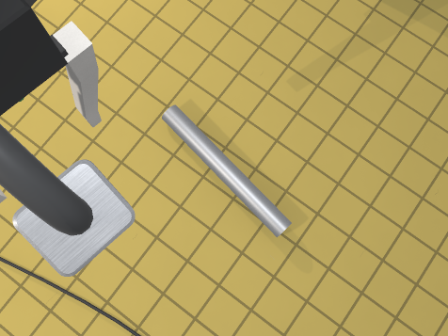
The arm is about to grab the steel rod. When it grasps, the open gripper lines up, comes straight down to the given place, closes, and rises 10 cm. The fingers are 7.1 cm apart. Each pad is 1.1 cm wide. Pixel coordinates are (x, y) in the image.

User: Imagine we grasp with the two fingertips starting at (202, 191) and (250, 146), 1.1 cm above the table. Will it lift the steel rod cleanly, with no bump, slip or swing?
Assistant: Yes
